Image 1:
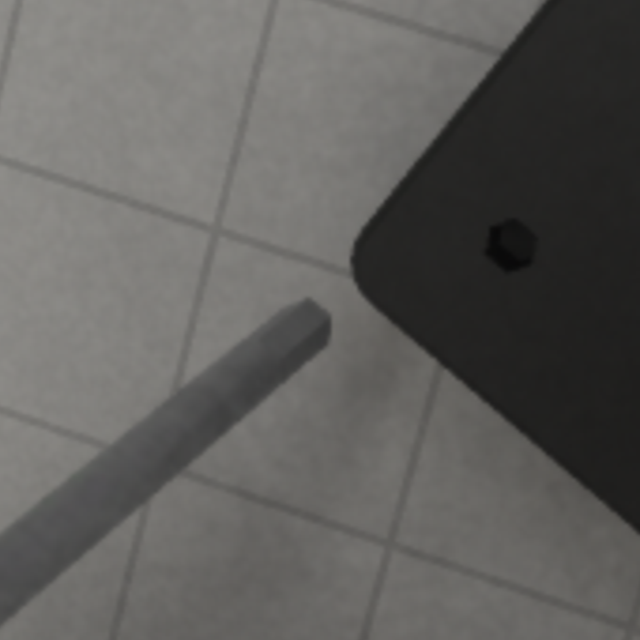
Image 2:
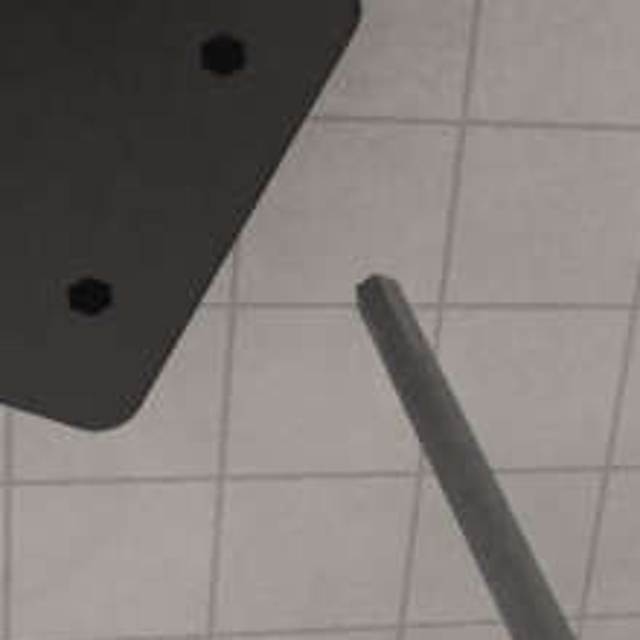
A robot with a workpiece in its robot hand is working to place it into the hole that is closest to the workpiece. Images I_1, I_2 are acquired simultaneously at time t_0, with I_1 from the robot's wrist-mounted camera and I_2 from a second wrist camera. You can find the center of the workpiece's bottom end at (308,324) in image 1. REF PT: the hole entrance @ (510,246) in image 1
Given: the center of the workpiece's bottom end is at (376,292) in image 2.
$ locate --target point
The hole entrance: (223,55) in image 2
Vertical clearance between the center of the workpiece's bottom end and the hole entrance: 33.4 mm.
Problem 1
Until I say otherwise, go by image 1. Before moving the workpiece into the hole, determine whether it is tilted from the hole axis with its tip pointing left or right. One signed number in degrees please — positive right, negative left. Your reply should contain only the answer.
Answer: 1.5
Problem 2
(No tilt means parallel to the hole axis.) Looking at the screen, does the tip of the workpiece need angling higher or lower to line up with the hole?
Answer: Lower
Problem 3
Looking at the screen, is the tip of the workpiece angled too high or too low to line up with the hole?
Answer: Too high
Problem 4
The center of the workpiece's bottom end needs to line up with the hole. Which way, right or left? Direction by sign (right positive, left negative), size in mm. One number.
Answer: 4
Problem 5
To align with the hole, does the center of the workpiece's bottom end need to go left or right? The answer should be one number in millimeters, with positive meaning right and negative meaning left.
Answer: 4
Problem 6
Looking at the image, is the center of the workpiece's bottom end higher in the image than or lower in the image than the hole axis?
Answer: Higher
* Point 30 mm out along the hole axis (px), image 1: (394,346)
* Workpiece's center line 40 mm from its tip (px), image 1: (54,533)
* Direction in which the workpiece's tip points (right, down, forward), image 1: [0.35, -0.30, 0.89]
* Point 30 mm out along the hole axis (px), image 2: (301,259)
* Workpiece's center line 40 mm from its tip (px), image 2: (534,621)
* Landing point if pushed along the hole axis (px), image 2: (283,65)
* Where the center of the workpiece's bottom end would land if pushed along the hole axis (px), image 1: (448,216)
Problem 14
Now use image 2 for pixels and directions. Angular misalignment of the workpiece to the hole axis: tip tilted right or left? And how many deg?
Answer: Left, 1.8°
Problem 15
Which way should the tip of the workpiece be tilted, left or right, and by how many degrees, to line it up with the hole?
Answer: Right, 1.8 degrees
